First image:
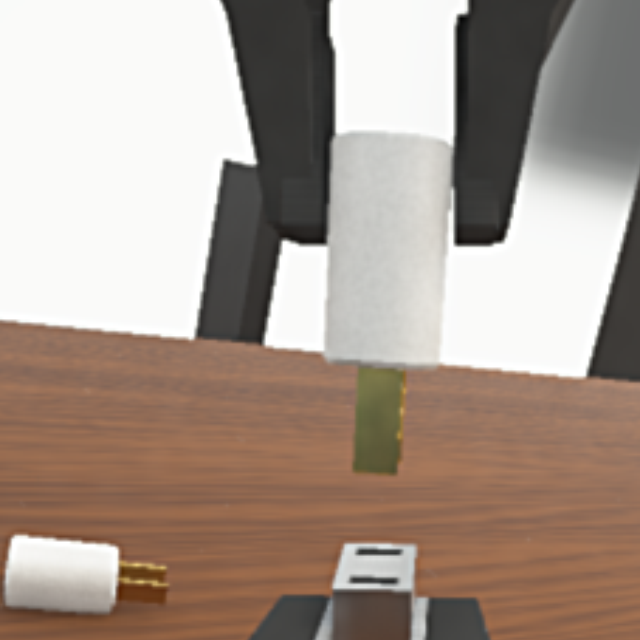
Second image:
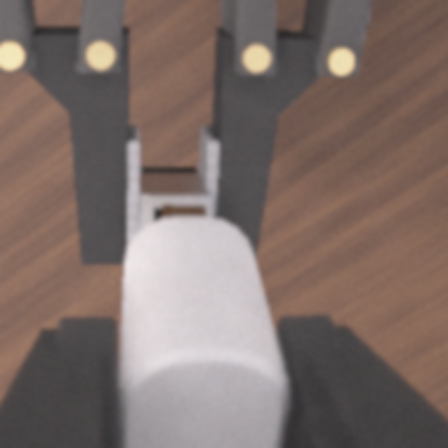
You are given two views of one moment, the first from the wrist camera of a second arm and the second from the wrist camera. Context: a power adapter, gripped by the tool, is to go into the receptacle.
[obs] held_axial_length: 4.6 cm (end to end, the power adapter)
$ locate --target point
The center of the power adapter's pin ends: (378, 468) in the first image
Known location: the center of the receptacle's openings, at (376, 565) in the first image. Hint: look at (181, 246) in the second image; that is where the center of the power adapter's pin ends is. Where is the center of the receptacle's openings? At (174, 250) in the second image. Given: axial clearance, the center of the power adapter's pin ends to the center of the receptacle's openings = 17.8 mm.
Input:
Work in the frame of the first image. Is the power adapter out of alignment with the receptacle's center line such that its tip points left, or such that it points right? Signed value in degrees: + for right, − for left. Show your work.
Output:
Tip at (378, 468)
30 mm back along its center line: (389, 260)
If it were straight, that would be at (377, 259)
The difference has a component of 12.4 px right
At about 7.1 px/mm, that's 12.4 / 7.1 = 1.7 mm
Its rear end leans asin(1.7 / 30) = 3° that way, so its tip points left
Answer: -3
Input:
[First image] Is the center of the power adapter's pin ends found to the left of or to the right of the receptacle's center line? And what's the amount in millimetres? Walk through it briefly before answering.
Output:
Tip at (378, 468), receptacle at (376, 565)
Gap along the axis ≈ 17.8 mm
Pushed straight in, it lands at (378, 581)
Its miss has a component of 1.8 px right
Scale that way ≈ 6.43 px/mm
Offset = 1.8 / 6.43 = 0.3 mm
Answer: Right, 0.3 mm
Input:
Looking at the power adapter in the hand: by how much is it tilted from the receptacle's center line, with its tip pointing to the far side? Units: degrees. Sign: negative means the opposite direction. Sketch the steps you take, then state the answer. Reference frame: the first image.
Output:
If it were straight, the power adapter would be seen about 74° from end-on
It's seen about 82° from end-on
Its rear end leans 82 - 74 = 8° to the far side, so its tip points to the near side
Answer: -8
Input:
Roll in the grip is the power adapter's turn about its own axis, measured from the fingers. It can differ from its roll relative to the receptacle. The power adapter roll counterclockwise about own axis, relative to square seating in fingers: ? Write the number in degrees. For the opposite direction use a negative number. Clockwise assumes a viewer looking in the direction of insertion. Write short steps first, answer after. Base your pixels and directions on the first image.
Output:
Across its tip, its midline runs from (356, 467) to (399, 469)
Square in the fingers, that would run from (356, 467) to (399, 469)
So it's rolled about 0°
Answer: 0
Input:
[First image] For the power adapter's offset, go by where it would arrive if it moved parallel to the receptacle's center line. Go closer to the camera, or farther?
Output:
Farther.
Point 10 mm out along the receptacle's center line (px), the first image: (376, 505)
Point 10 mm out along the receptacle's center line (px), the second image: (179, 270)
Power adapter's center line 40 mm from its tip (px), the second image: (197, 419)
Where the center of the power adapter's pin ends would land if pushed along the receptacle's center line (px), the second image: (171, 213)
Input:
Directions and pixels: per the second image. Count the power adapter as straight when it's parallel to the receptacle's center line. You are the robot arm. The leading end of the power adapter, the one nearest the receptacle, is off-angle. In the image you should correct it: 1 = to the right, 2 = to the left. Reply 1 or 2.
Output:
2
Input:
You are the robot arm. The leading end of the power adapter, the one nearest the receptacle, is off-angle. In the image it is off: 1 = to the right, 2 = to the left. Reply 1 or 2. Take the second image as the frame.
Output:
1
